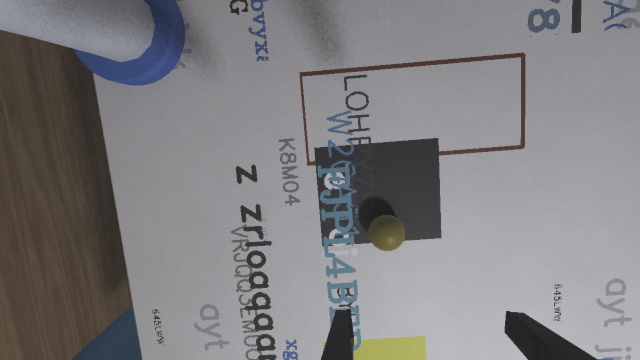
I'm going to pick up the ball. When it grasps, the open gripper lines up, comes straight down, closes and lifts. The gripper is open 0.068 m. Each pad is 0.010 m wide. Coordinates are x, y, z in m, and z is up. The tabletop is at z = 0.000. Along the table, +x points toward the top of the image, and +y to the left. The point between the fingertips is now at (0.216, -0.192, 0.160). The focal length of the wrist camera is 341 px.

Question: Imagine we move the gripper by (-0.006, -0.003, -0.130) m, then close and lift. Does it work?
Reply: No.

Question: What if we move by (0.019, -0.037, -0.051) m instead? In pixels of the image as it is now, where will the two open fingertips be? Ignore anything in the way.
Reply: (408, 241) and (526, 242)

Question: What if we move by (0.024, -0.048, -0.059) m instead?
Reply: (424, 229) and (538, 229)

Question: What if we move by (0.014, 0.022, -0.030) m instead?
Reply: (305, 262) and (434, 263)

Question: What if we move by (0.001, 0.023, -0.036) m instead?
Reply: (305, 281) and (429, 282)

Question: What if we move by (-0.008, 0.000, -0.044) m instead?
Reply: (345, 291) and (464, 292)
